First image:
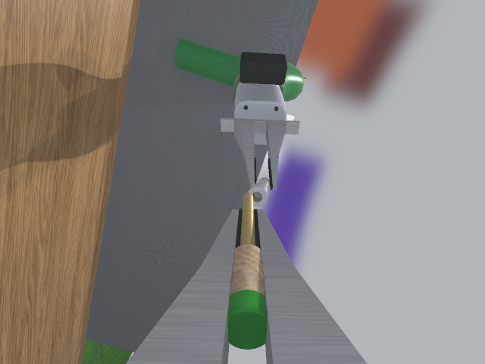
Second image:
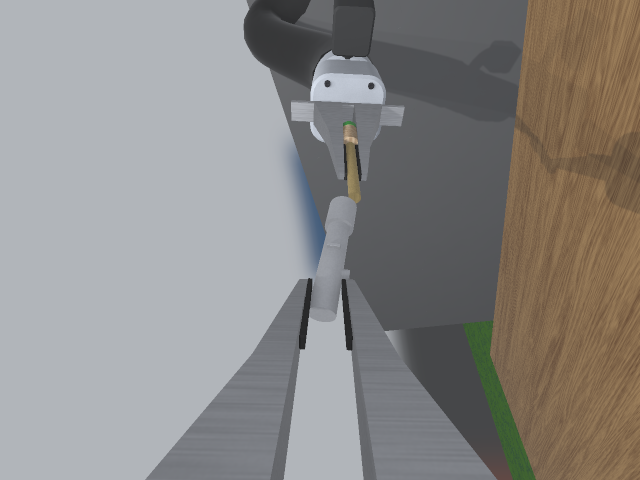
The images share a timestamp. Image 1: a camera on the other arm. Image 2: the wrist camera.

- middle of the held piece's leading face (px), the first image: x=257, y=196
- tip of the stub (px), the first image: x=248, y=197
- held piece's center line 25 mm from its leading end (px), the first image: x=260, y=190
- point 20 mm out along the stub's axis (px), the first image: x=248, y=187
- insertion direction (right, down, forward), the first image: [-0.01, 0.28, -0.96]
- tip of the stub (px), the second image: x=354, y=198
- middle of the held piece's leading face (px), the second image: x=343, y=206
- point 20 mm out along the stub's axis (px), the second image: x=356, y=222
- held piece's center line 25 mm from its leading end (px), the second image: x=335, y=244
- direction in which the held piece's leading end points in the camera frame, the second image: [0.17, -0.73, 0.66]
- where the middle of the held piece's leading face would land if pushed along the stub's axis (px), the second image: x=343, y=200
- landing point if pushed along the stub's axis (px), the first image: x=257, y=199

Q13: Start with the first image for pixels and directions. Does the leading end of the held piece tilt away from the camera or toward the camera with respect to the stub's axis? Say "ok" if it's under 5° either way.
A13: toward

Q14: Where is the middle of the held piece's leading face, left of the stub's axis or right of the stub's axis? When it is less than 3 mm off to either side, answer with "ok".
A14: right

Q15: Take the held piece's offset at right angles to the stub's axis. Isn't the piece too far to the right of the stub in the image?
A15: Yes

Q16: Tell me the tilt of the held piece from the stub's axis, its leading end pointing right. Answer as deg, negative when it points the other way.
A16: -8

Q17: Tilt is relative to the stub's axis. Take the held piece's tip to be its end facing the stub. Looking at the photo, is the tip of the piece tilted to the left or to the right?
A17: To the left.

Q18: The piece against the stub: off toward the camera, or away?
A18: away

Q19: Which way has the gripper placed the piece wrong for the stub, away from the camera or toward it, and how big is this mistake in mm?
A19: Away from the camera, 2 mm.

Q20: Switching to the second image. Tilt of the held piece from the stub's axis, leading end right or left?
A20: right

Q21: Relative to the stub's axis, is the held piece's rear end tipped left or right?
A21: left
